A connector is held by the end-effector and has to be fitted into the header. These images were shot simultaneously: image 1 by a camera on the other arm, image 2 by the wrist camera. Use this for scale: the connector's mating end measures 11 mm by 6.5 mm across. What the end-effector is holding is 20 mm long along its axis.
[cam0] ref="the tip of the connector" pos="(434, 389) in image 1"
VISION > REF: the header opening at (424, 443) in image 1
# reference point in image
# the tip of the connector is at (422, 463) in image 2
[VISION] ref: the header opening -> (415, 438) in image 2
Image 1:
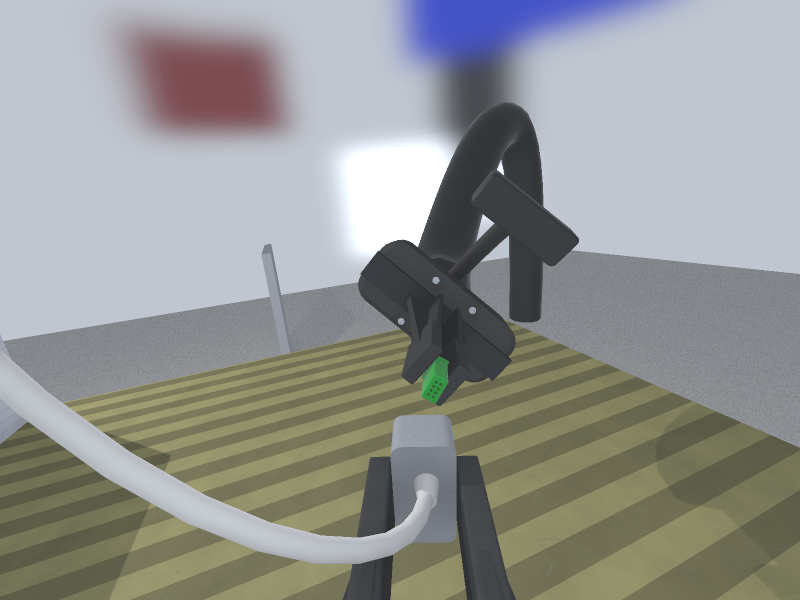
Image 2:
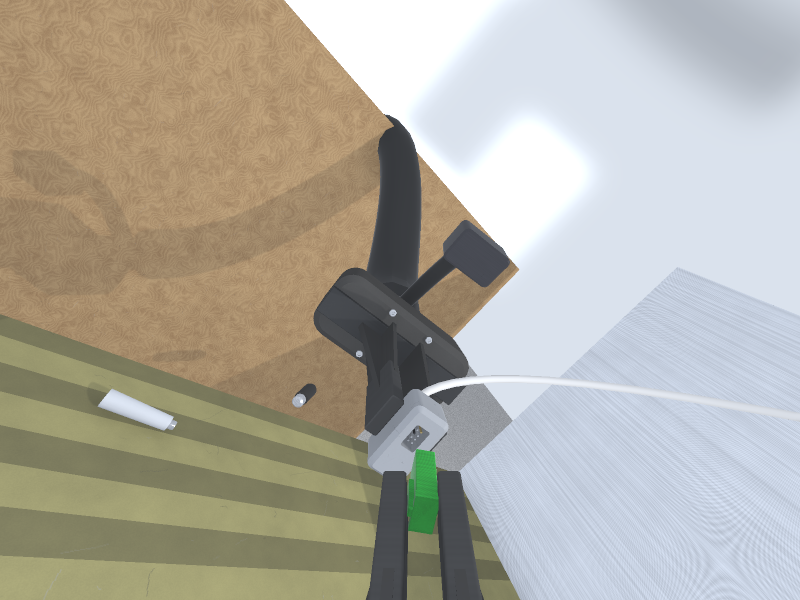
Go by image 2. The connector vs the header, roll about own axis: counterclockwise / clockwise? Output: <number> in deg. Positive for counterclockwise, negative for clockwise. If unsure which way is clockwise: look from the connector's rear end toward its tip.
30
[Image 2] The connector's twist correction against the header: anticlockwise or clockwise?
The twist correction is clockwise.
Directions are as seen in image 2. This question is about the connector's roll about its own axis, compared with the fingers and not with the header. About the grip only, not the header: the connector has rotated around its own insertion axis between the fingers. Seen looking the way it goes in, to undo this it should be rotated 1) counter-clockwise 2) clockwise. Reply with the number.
1
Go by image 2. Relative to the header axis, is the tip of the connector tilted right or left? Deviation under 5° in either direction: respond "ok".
right
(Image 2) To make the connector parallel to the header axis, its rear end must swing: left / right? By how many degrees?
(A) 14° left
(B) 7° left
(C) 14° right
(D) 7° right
D
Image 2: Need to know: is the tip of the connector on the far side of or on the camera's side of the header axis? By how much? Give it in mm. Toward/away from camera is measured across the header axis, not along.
camera's side, 7 mm
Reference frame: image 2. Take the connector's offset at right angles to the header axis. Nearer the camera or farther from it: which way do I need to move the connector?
Farther from it.
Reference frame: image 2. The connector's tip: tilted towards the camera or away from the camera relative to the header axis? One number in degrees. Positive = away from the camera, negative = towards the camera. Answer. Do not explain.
-1
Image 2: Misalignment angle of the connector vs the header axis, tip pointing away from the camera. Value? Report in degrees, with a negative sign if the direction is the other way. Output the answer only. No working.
-1
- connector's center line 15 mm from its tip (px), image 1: (435, 373)
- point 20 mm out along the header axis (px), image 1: (423, 407)
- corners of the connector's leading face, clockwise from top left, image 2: (416, 448), (435, 451), (429, 478), (410, 474)
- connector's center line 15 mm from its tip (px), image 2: (423, 500)
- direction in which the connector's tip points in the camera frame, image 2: [0.04, -0.27, 0.96]
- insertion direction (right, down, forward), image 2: [-0.07, -0.23, 0.97]
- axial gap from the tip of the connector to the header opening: 23 mm
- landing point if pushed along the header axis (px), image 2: (414, 423)
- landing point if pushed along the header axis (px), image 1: (438, 429)
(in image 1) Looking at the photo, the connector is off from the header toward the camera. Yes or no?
Yes
